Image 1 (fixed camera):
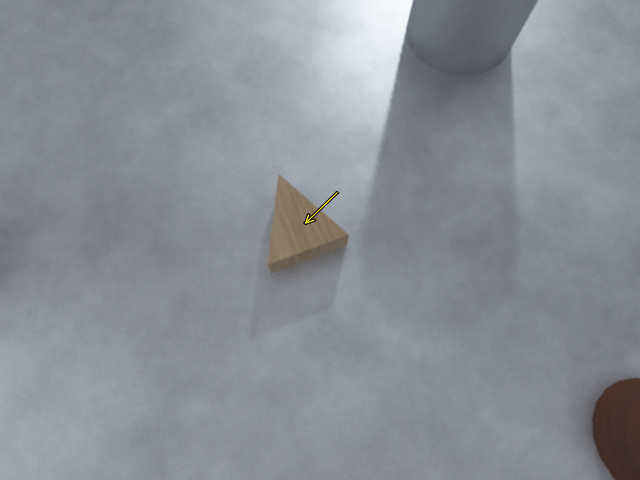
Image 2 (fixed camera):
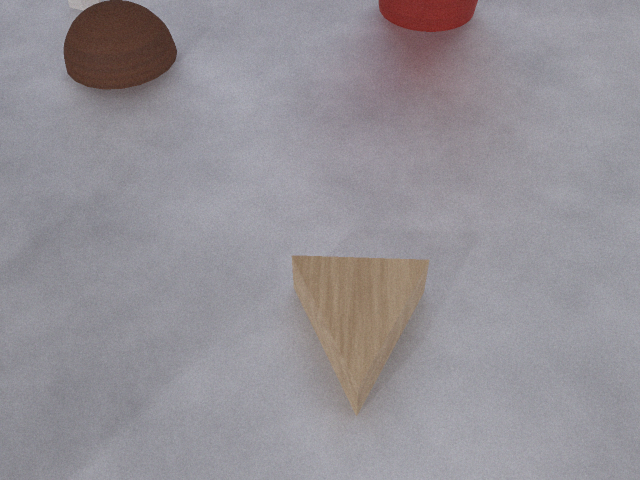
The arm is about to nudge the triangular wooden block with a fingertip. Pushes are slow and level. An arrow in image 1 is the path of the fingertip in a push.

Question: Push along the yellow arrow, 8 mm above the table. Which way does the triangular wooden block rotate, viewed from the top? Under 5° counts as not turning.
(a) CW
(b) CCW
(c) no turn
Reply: c
